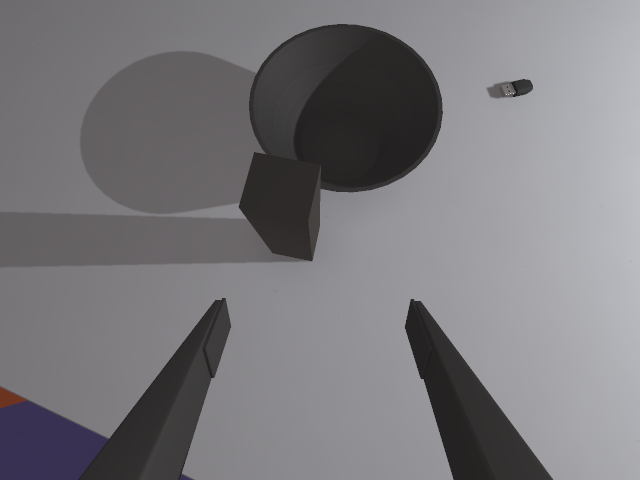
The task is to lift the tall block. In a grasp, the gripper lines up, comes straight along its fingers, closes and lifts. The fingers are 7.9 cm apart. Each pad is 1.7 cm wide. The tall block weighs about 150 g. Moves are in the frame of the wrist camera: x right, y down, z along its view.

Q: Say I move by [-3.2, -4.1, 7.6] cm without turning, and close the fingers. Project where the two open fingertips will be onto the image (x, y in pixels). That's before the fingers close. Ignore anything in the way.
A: [214, 226] and [329, 227]

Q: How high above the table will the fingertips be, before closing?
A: 7.9 cm

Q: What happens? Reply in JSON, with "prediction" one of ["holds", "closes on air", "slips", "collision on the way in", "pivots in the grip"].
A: {"prediction": "holds"}

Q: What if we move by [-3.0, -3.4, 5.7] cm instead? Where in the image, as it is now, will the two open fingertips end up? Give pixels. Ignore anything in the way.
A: [206, 237] and [333, 237]

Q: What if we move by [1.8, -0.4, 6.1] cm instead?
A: [285, 283] and [408, 284]

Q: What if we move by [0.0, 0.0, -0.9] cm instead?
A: [222, 317] and [413, 318]

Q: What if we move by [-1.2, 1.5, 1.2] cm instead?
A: [211, 337] and [375, 337]

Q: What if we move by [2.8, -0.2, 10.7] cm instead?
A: [304, 277] and [404, 278]

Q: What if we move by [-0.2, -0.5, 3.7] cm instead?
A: [245, 287] and [386, 288]

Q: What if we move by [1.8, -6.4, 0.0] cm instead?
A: [269, 167] and [448, 169]

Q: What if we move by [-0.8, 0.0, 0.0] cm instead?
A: [210, 312] and [389, 313]
